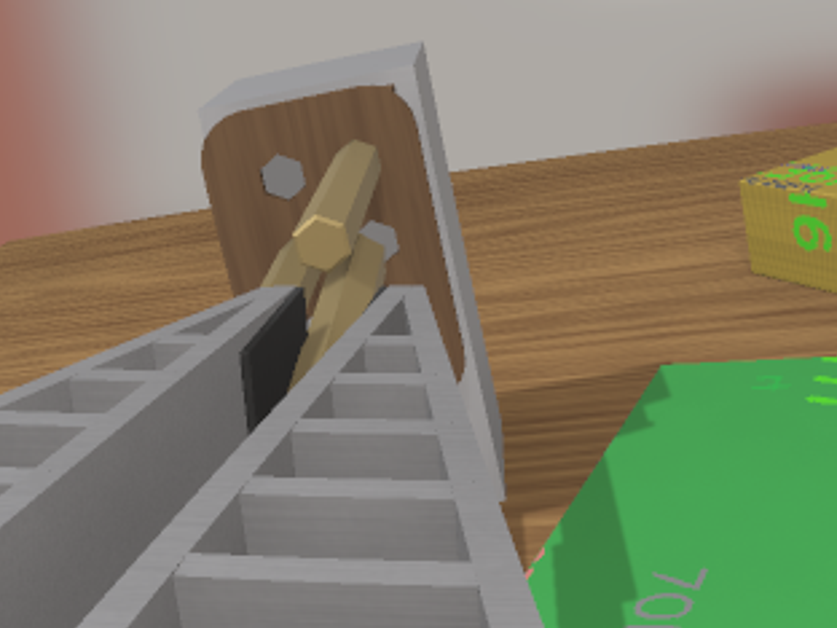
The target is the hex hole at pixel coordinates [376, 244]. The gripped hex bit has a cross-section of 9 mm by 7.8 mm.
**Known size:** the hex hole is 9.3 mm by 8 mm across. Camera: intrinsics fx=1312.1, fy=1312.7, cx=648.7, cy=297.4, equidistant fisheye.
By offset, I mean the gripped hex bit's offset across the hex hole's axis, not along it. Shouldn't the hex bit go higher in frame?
No
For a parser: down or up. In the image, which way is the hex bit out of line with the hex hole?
up
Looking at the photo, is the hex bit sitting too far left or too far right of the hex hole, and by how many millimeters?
Too far right, 0.9 mm
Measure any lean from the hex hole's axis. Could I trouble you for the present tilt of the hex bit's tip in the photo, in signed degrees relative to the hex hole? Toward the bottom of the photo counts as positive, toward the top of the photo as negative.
-2.2°
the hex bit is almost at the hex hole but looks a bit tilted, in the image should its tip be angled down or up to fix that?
its tip should be angled down.
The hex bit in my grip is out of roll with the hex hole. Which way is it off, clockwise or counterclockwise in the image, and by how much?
Clockwise, by 9.3°.
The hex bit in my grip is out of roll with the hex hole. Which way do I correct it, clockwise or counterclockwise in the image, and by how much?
Counterclockwise, by 9.3°.
